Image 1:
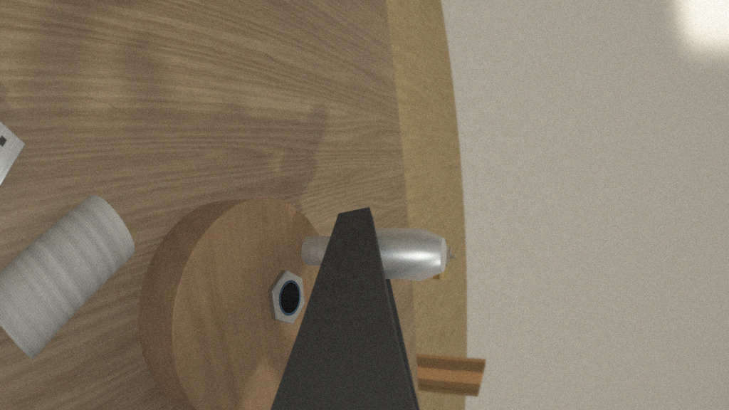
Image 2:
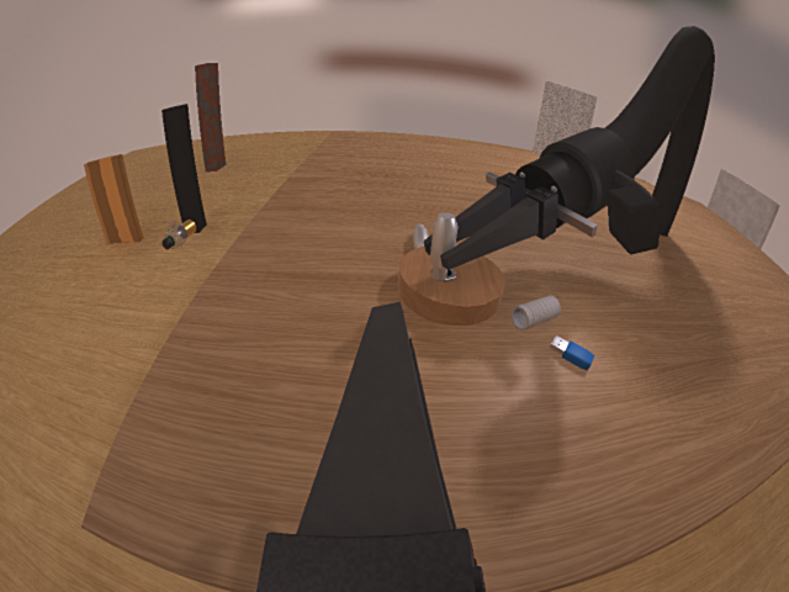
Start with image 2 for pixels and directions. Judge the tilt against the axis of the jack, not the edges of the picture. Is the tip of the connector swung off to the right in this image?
Yes.

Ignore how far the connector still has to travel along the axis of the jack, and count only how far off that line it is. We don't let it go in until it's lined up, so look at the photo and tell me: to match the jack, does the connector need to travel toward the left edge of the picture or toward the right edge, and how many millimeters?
Toward the right edge, 3.1 mm

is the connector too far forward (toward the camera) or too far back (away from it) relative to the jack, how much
too far forward, 17.6 mm

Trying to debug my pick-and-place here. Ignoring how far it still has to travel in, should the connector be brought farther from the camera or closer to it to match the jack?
Farther
